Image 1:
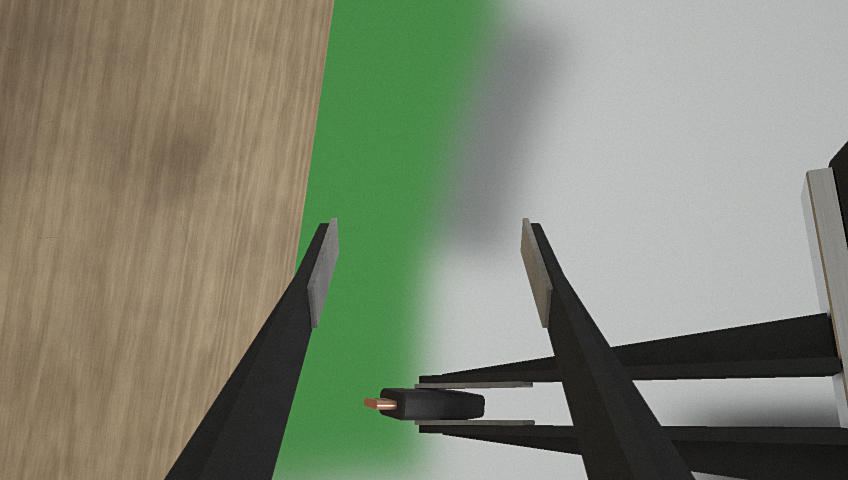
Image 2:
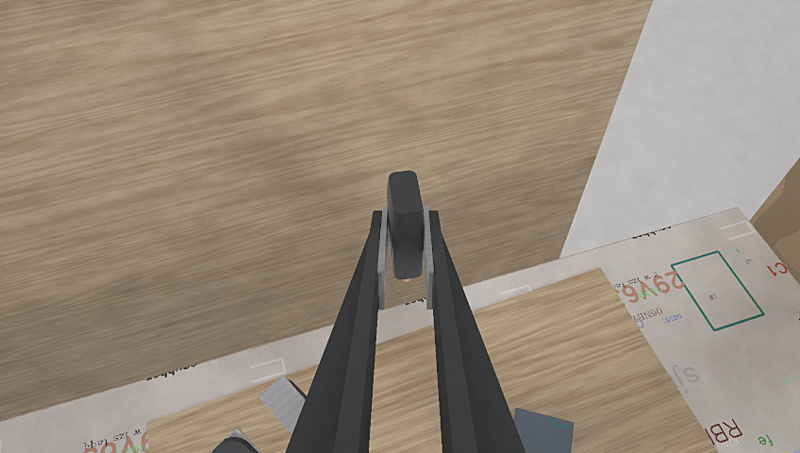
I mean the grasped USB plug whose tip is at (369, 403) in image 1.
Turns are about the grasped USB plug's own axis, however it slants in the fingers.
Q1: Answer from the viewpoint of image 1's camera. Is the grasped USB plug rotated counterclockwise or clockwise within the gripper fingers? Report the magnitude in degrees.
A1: Clockwise, 8.0 degrees
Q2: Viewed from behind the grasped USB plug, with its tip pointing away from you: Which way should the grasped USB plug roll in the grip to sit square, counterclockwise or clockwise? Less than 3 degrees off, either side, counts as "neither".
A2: Clockwise
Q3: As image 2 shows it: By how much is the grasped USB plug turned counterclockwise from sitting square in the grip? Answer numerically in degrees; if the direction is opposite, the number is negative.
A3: 8.0
